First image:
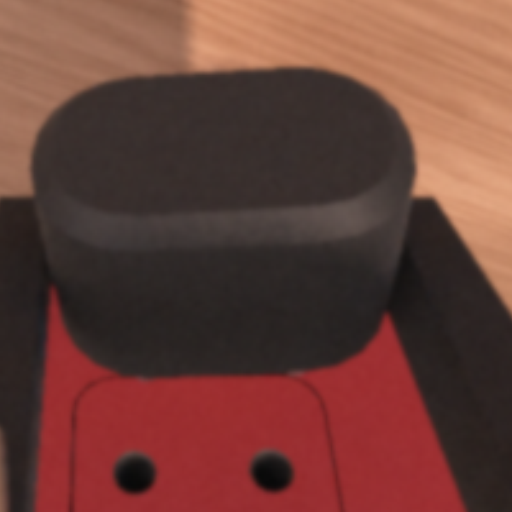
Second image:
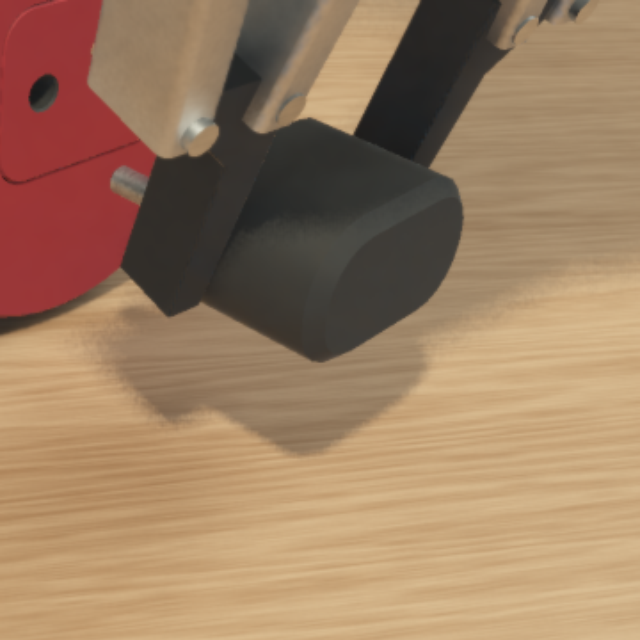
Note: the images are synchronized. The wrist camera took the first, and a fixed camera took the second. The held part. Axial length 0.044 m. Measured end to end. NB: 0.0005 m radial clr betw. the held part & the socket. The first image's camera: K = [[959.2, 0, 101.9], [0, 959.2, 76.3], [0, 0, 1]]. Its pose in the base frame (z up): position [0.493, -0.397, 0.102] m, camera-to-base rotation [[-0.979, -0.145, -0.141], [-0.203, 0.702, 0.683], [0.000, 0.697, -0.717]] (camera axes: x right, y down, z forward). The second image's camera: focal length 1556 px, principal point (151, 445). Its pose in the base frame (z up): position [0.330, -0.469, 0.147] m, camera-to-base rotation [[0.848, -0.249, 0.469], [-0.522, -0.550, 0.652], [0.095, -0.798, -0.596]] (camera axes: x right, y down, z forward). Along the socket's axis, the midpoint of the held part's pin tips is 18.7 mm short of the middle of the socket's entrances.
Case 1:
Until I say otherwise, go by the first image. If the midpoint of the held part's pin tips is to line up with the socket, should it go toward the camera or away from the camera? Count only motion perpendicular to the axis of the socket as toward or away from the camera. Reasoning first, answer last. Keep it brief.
The first image: tip at (220, 365), socket at (203, 471)
The second image: tip at (159, 160), socket at (88, 79)
Let g be the gap along the axis, d the offset away from the first image's camera, and s the offset to the right in the first image
s ≈ 1.0 mm
In the first image it looks 13.1 mm out along the axis: 0.4 g + 0.92 d - 0.01 s = 13.1
In the second image it looks 15.2 mm out along the axis: 0.76 g + 0.24 d - 0.6 s = 15.2
Solving: g = 18.9 mm, d = 6.0 mm
Answer: toward

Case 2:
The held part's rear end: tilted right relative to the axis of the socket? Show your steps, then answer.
Tip at (220, 365)
30 mm back along its center line: (219, 225)
If it were straight, that would be at (234, 224)
The difference has a component of 14.8 px left
At about 9.35 px/mm, that's 14.8 / 9.35 = 1.6 mm
Its rear end leans asin(1.6 / 30) = 3° that way, so its tip points right
Answer: no

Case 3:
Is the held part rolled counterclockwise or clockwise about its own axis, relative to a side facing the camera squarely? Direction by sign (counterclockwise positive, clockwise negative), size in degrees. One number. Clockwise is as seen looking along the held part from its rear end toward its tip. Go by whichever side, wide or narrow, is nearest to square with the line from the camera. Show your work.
Across its tip, its midline runs from (131, 369) to (310, 361)
Square to the camera, that would run from (131, 362) to (311, 367)
So it's rolled about 5° counterclockwise
Answer: 5
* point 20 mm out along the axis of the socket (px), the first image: (209, 402)
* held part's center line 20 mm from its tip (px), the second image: (260, 209)
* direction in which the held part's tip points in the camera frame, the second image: [-0.74, -0.45, 0.49]
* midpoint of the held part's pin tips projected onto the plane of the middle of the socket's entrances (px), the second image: (76, 116)
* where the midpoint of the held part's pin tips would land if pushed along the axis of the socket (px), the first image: (213, 431)

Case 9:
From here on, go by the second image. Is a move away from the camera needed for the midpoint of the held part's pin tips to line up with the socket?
no

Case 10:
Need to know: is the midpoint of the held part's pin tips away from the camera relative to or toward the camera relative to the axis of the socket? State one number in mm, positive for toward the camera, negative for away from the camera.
-1.5
